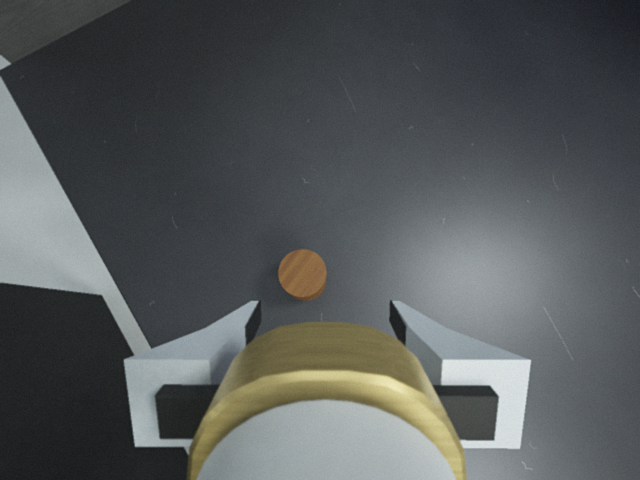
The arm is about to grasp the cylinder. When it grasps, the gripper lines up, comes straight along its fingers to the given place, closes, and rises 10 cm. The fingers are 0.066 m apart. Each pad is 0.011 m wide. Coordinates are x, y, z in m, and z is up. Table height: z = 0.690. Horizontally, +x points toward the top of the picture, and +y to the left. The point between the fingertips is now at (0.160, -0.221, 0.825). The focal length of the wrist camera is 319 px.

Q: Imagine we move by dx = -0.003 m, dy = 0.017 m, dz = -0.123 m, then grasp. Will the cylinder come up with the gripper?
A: No
